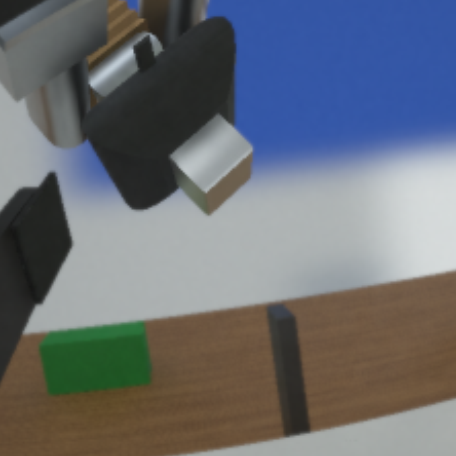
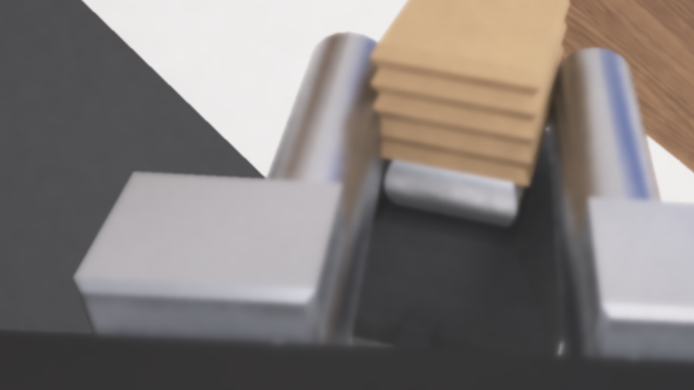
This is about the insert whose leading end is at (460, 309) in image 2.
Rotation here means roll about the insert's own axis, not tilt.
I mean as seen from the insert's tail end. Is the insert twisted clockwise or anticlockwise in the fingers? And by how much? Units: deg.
12° clockwise
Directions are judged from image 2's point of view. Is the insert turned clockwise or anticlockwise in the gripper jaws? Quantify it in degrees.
12° clockwise
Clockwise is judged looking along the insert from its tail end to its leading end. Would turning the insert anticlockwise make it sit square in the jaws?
yes
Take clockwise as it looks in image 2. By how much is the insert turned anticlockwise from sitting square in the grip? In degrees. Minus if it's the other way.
-12
